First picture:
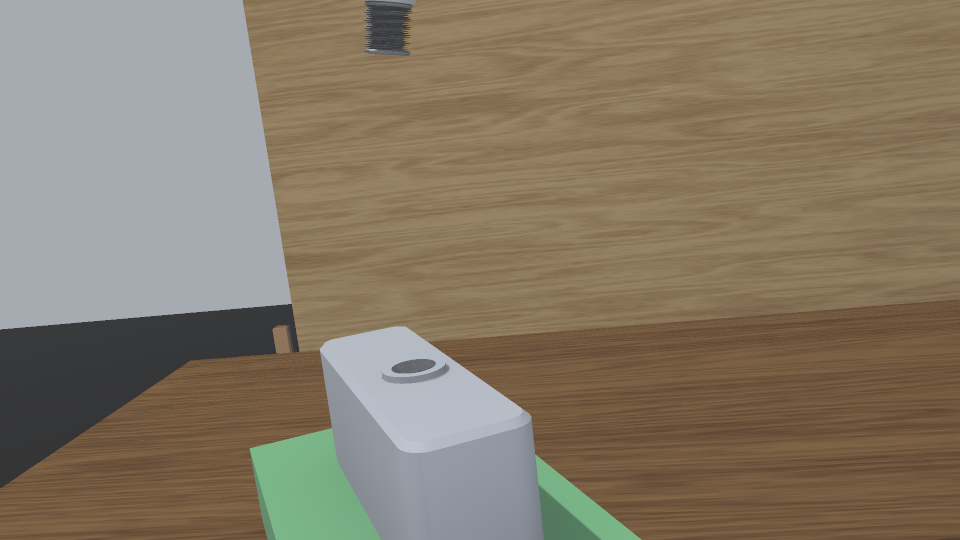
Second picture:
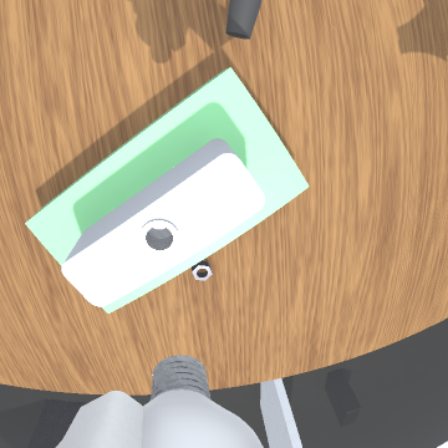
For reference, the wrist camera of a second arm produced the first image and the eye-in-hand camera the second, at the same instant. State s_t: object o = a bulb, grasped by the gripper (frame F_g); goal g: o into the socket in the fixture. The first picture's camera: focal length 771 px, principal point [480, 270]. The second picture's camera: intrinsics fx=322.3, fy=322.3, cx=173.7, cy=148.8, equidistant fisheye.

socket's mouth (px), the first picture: [413, 366]
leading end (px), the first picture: [387, 54]
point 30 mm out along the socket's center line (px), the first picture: [399, 262]
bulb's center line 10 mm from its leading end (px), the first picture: [388, 12]
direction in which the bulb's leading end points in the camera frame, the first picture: [-0.07, 0.97, 0.25]
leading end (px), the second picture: [179, 373]
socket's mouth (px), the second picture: [159, 238]
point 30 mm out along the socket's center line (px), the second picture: [154, 274]
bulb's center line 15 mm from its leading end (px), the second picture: [180, 421]
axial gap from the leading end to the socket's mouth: 84.1 mm
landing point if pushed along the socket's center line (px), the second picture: [180, 223]
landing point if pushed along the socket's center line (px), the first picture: [429, 377]

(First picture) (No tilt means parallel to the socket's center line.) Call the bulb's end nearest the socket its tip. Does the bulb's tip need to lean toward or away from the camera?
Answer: It needs to lean toward the camera.

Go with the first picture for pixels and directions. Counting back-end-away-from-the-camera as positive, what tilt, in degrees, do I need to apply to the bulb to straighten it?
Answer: 5 degrees

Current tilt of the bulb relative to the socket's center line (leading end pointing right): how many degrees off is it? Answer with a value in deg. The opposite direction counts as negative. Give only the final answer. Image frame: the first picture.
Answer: -10

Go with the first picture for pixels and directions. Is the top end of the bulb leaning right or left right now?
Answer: Right

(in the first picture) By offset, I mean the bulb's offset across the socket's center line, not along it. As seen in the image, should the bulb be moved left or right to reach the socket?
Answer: Left

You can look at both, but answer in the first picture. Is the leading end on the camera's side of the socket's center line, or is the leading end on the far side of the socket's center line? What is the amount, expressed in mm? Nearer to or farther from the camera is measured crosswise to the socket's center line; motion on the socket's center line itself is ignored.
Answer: 11.7 mm to the camera's side

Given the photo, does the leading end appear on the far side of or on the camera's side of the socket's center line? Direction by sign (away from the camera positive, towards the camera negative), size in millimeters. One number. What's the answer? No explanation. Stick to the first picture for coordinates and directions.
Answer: -11.7
